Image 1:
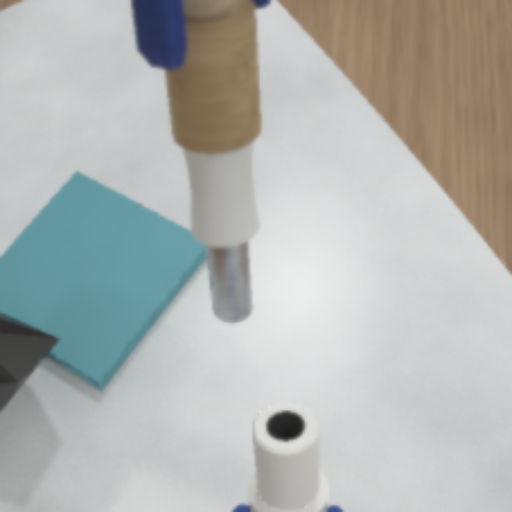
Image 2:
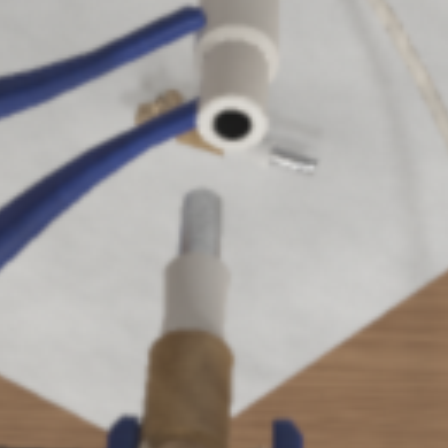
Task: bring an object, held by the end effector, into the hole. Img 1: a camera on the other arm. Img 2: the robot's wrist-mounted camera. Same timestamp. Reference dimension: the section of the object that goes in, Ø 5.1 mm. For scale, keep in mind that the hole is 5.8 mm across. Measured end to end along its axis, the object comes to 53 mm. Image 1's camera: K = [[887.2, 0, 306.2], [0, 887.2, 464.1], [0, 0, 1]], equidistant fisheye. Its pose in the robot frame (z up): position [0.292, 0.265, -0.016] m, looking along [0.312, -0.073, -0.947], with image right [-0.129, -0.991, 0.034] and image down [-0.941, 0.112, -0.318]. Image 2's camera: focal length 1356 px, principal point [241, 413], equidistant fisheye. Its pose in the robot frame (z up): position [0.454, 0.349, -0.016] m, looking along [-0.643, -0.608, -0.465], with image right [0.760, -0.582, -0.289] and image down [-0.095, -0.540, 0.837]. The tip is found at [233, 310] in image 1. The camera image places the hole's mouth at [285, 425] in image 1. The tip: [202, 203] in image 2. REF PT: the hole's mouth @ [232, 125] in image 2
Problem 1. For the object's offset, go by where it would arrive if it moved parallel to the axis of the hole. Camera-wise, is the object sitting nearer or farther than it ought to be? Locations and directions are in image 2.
nearer

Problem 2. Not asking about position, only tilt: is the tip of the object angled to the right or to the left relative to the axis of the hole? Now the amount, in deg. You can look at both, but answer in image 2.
0.0°
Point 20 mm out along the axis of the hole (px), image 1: [281, 325]
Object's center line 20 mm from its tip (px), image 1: [221, 177]
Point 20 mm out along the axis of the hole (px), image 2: [226, 219]
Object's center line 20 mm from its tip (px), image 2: [193, 318]
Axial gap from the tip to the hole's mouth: 23 mm
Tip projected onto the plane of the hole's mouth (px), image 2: [211, 94]
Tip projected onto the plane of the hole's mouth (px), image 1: [244, 426]
